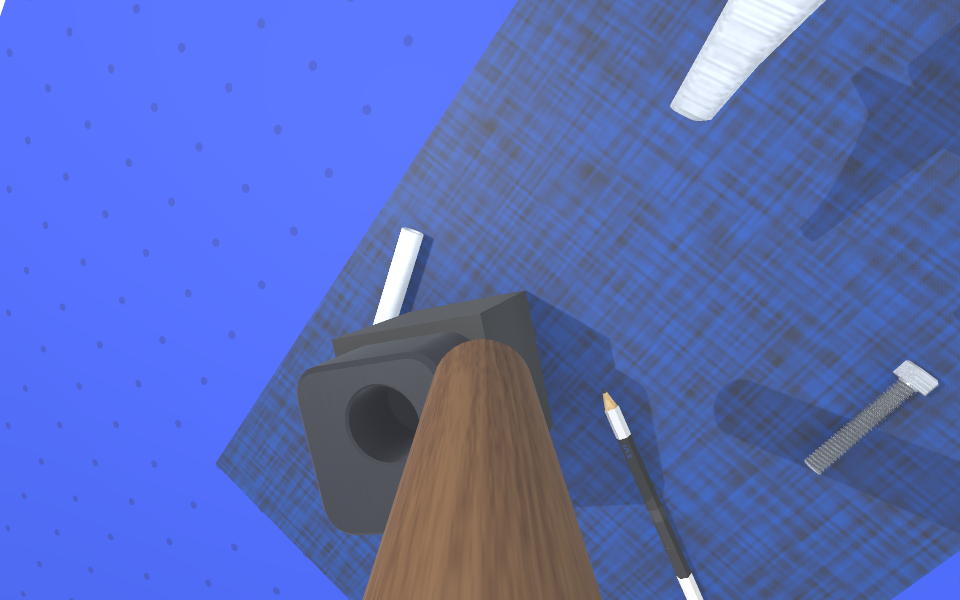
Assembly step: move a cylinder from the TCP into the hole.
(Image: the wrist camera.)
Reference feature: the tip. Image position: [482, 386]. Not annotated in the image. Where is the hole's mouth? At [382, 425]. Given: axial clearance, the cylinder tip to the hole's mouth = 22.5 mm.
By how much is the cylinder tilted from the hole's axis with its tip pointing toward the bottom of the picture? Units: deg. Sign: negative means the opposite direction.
0
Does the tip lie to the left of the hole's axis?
no
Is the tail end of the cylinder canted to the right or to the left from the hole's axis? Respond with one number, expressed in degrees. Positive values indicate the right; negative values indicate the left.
18
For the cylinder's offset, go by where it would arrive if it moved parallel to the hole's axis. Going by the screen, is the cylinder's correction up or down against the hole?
The correction is down on the screen.
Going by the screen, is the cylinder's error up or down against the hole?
The error is up on the screen.
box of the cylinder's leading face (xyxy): [438, 343, 526, 428]
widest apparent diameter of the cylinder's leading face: 89 px
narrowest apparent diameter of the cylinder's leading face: 85 px
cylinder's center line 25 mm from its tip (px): [482, 425]
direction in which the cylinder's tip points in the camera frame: [0.00, -0.15, 0.99]
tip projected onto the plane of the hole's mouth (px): [506, 363]
